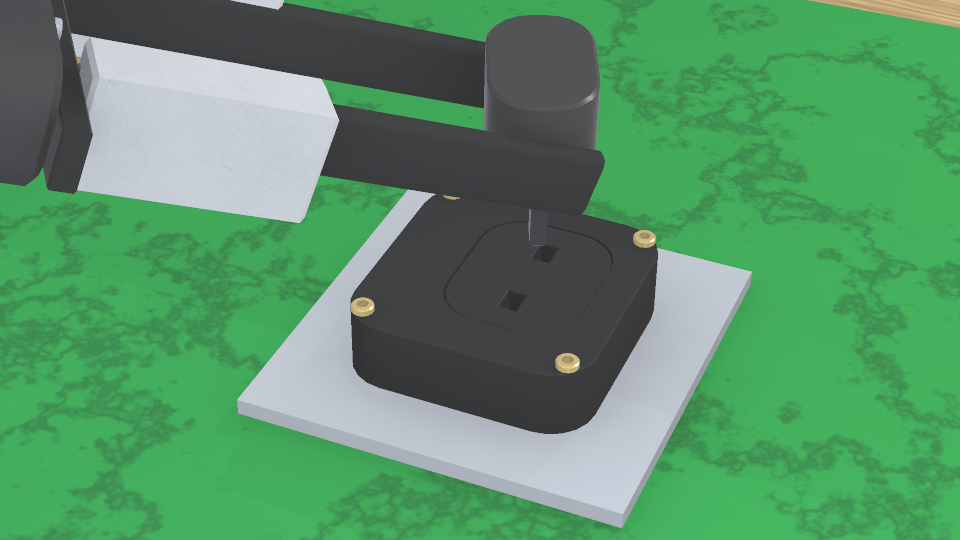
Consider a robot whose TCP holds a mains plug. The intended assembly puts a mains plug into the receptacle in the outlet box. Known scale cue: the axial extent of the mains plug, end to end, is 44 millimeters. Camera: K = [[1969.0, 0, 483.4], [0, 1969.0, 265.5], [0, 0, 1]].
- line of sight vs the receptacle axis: 53°
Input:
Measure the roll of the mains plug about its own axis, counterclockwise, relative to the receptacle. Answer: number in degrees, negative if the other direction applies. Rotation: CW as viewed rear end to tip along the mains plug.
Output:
24
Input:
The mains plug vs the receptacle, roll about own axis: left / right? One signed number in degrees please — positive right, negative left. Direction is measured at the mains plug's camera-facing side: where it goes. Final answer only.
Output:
24
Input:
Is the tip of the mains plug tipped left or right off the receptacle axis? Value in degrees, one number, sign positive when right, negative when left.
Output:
-1
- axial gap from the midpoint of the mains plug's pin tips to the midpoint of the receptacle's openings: 25 mm
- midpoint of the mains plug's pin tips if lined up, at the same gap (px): [531, 195]
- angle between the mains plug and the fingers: 70°
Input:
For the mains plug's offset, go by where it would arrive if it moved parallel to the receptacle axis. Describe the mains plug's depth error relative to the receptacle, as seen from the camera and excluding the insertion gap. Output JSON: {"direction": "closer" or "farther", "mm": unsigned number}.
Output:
{"direction": "closer", "mm": 6}
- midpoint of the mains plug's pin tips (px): [535, 209]
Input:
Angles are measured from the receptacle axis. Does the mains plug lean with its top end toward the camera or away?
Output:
toward
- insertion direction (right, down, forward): [-0.01, 0.80, 0.60]
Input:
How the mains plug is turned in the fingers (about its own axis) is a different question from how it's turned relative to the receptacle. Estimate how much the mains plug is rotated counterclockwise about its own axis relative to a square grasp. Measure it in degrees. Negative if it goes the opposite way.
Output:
-14
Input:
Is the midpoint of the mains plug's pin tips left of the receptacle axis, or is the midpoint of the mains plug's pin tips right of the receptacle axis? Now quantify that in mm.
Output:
right, 1 mm
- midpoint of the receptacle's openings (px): [529, 275]
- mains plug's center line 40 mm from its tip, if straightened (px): [539, 68]
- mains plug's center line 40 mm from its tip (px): [541, 74]
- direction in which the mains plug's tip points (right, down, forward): [-0.02, 0.76, 0.65]
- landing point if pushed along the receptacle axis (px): [532, 290]
